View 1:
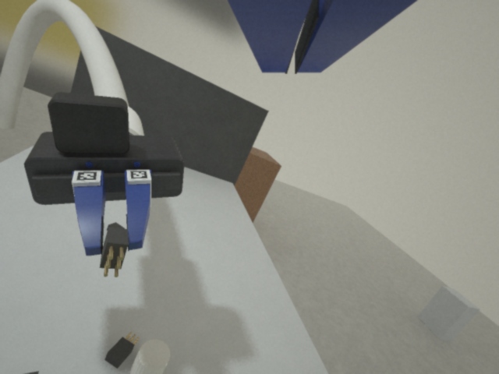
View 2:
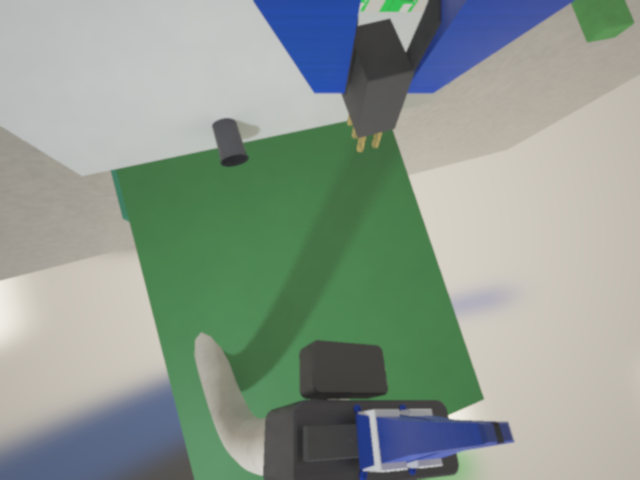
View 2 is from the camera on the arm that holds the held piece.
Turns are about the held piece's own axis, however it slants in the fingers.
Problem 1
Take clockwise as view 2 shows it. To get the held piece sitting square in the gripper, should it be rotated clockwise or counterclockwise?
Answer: clockwise
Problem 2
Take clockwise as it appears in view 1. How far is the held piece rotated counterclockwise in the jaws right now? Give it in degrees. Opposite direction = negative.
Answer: -16
